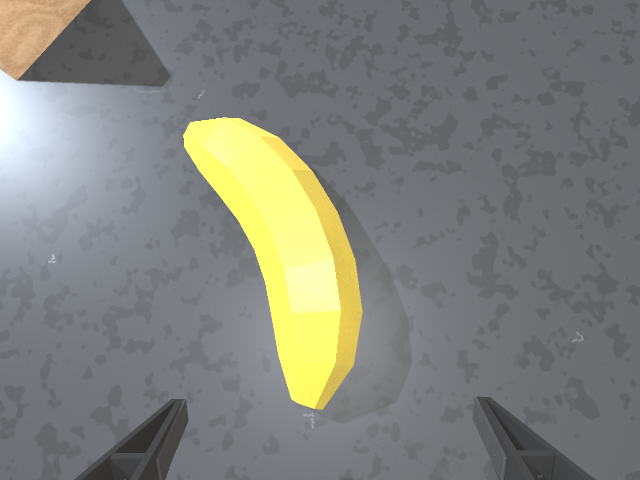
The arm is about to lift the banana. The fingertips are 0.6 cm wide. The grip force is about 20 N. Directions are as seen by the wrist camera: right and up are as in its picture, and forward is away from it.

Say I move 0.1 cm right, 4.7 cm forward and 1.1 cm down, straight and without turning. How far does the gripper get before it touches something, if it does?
About 4.1 cm

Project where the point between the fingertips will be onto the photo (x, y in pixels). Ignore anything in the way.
[329, 391]

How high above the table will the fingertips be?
-0.6 cm

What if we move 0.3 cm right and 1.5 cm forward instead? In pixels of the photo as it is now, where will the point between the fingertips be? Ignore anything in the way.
[338, 390]
